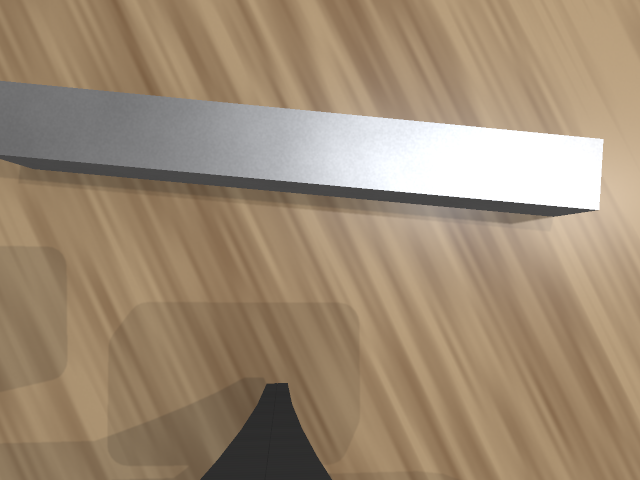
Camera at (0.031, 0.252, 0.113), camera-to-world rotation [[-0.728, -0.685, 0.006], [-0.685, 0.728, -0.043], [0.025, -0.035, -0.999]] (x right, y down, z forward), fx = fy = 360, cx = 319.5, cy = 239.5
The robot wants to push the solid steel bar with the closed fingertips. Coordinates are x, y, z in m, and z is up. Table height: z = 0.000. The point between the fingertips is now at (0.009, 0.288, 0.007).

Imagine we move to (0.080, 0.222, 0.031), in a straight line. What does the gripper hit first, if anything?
Nothing
